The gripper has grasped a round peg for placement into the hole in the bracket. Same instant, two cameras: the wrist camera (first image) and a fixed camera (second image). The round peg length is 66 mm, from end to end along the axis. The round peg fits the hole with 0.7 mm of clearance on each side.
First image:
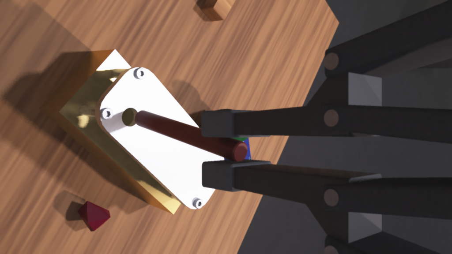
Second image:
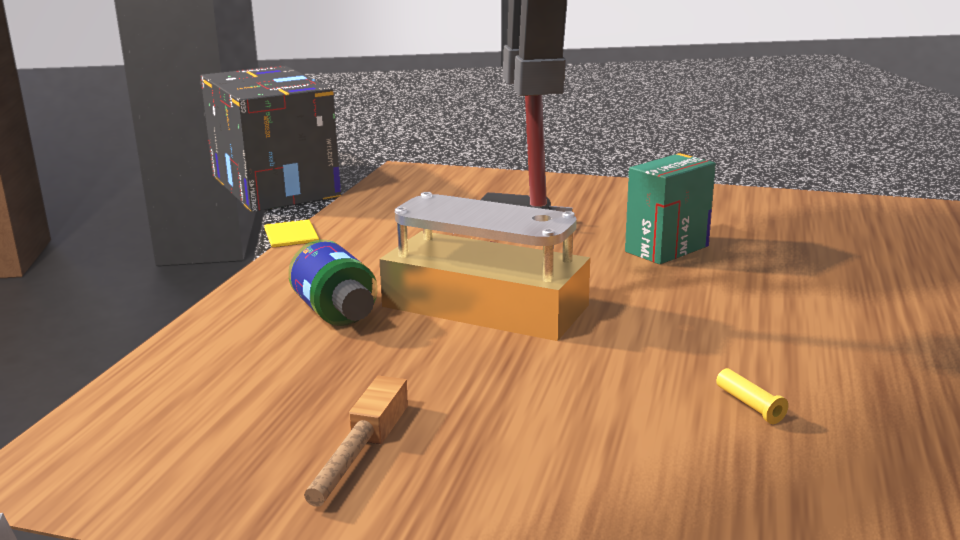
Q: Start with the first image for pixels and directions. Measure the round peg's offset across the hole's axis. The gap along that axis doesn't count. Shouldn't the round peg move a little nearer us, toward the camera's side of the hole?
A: Yes
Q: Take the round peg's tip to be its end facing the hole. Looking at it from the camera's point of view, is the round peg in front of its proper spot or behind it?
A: behind
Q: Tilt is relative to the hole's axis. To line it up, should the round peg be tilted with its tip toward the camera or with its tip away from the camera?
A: Tilt it 2° with its tip away from the camera.
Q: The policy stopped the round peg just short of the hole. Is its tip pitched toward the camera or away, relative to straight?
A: Its tip is pitched toward the camera.
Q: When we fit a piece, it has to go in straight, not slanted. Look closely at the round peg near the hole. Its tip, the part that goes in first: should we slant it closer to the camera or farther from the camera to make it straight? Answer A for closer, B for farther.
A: B
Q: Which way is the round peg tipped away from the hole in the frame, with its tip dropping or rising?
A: rising
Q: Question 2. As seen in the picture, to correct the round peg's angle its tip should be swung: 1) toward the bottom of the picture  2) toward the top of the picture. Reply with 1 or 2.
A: 1
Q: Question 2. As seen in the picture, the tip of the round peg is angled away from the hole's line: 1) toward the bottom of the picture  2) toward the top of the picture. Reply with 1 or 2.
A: 2
